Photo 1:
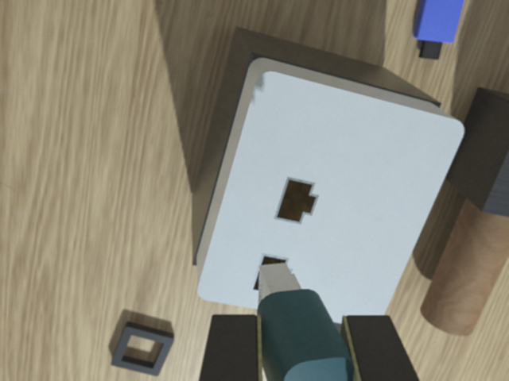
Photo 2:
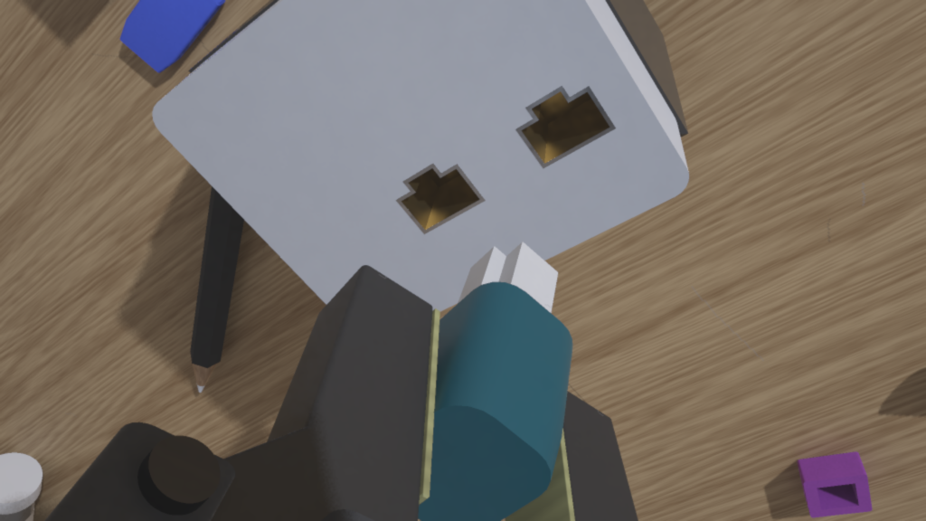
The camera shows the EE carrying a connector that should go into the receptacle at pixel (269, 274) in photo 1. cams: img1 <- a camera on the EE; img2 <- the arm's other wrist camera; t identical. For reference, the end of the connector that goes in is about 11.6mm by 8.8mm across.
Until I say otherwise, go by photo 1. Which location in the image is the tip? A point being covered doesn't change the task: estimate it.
(271, 283)
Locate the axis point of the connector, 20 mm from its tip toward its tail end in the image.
(293, 336)
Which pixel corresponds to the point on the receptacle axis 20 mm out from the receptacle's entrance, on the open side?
(279, 316)
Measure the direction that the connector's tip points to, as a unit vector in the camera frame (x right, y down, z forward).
[-0.21, -0.42, 0.88]
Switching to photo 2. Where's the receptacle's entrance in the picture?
(565, 128)
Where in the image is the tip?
(512, 281)
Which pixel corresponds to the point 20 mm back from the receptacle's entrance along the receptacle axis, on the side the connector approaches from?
(562, 193)
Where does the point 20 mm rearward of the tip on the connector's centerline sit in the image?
(487, 370)
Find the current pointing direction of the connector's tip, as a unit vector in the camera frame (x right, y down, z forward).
[0.20, -0.50, 0.84]
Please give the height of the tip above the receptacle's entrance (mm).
24.2
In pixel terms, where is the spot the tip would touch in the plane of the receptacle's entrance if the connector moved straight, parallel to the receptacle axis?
(523, 193)
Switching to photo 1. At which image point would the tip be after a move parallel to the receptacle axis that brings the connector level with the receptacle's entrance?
(260, 236)
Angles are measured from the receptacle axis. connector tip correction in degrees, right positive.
6
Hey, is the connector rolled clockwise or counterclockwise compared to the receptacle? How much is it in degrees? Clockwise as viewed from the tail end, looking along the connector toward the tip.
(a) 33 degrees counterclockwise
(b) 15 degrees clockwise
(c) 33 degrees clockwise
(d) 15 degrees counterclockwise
d
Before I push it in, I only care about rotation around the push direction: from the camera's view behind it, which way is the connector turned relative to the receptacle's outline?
Counterclockwise
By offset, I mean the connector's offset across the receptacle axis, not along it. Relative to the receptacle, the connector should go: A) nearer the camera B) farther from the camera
B
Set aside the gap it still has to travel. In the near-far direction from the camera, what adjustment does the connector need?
Move it farther from the camera.
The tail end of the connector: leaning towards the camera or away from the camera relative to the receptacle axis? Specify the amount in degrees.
2 degrees away
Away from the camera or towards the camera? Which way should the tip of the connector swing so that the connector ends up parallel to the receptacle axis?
away
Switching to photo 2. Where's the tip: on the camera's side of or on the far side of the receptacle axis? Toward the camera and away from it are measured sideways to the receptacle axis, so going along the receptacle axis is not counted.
far side
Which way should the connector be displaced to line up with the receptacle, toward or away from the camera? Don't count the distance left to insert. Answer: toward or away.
toward
